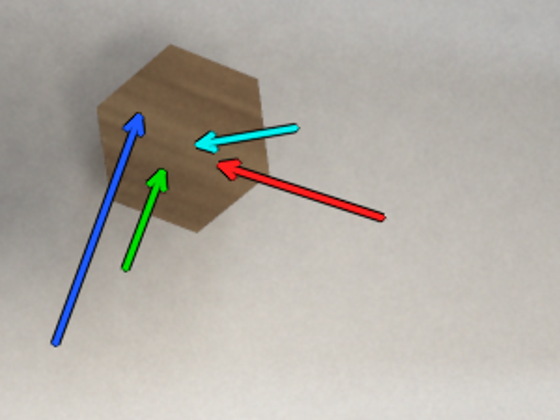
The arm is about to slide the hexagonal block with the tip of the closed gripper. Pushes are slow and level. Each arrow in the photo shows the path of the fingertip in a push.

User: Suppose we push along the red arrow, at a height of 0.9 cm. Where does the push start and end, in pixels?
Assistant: From (381, 217) to (221, 165)

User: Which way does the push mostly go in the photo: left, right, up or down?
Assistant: left

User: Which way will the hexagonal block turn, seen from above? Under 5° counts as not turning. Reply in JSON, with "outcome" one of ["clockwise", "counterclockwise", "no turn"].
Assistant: {"outcome": "no turn"}
